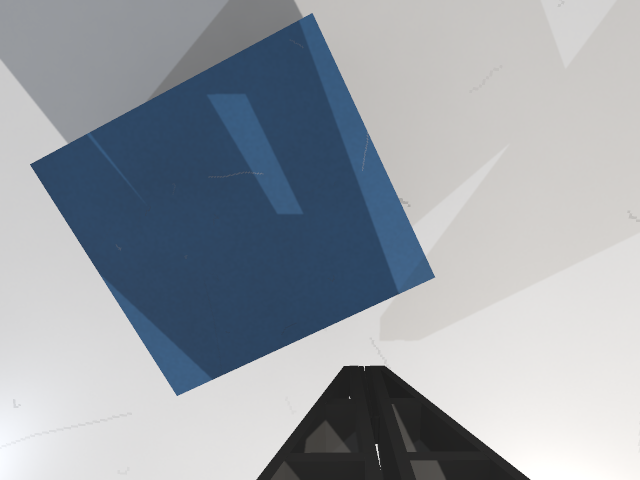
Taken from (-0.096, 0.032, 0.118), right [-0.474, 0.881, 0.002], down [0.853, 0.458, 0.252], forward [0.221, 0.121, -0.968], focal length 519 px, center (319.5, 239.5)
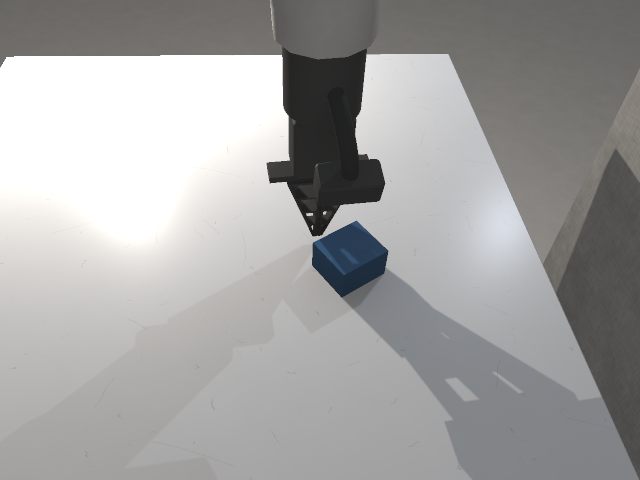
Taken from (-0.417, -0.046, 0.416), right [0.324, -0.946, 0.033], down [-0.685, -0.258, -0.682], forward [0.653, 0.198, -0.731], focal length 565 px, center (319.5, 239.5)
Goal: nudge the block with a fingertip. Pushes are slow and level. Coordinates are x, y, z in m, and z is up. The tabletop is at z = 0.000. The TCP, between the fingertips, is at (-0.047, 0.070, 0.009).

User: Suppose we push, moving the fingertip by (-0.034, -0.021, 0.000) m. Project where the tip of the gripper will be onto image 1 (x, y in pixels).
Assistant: (358, 209)

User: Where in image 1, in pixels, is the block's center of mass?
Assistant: (250, 204)

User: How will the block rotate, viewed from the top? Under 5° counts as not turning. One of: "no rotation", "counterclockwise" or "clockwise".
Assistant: counterclockwise

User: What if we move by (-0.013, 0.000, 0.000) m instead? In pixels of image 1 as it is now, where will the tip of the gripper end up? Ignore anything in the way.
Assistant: (391, 333)
